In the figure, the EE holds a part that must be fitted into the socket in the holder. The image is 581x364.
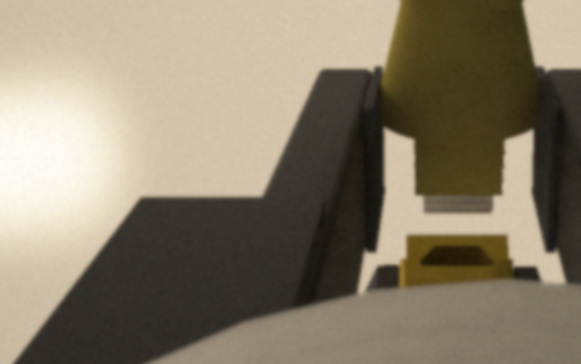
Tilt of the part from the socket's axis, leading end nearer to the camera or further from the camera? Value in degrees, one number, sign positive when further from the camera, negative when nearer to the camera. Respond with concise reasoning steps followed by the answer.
If it were straight, the part would be seen about 36° from end-on
It's seen about 41° from end-on
Its back end leans 41 - 36 = 5° further from the camera, so its leading end points nearer to the camera
Answer: -5

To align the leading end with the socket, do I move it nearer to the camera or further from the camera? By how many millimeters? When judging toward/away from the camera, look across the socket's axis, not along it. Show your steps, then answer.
Leading end at [457, 207], socket at [457, 255]
Gap along the axis ≈ 8.0 mm
Pushed straight in, it lands at [457, 234]
Its miss has a component of 21.7 px further from the camera
Scale that way ≈ 4.76 px/mm
Offset = 21.7 / 4.76 = 4.6 mm
Answer: 4.6 mm nearer
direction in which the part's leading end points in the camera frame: [0.00, 0.75, 0.66]
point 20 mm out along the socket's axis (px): [459, 185]
